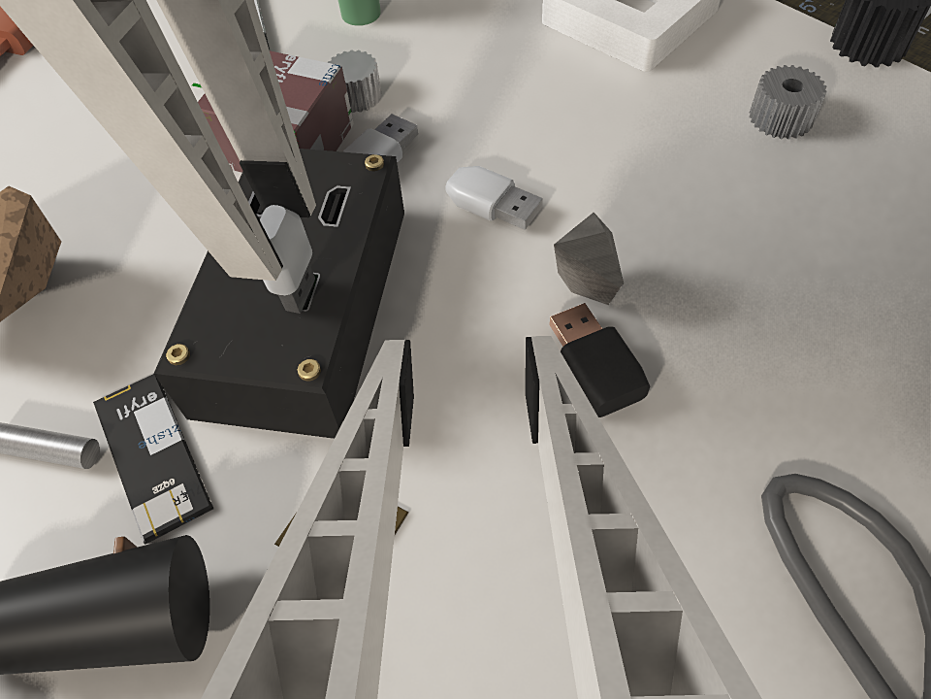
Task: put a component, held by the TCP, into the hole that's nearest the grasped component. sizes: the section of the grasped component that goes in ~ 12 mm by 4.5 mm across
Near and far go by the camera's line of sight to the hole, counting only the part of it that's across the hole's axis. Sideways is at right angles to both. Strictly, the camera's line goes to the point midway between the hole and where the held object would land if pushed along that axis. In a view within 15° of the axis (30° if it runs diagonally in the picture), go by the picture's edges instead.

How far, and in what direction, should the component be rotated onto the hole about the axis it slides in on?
6 degrees counterclockwise
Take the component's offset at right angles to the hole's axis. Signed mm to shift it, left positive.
-1 mm
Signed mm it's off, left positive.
1 mm
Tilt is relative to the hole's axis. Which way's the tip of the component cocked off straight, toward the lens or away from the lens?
Away
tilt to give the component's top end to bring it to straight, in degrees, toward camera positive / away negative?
-4°
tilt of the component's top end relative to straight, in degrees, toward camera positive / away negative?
+4°
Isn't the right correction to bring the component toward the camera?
No
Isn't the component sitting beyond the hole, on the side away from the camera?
No
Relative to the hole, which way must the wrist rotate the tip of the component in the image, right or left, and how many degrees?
Left, 2 degrees
